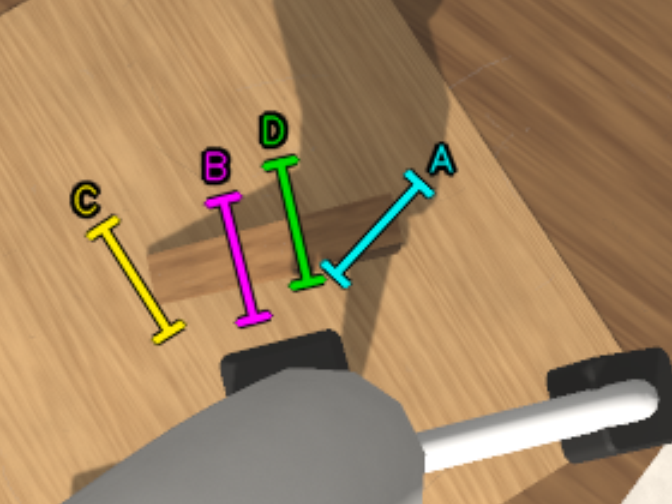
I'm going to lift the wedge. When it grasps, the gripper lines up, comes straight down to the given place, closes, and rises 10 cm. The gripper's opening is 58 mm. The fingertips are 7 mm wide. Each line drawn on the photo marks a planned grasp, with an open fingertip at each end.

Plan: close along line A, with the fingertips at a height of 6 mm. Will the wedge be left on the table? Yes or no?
Yes
